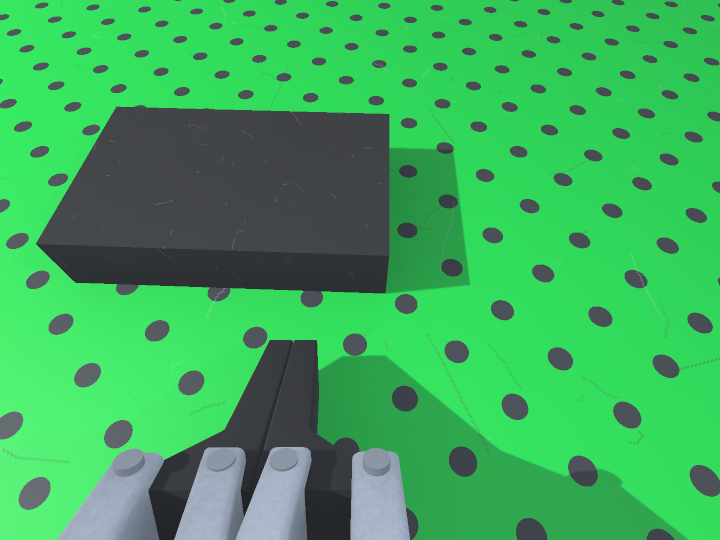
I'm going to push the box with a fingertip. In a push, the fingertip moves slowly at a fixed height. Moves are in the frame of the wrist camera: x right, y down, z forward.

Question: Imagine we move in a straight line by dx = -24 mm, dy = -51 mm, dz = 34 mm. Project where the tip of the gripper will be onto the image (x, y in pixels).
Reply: [241, 200]

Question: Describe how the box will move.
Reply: It slides along with almost no turn.
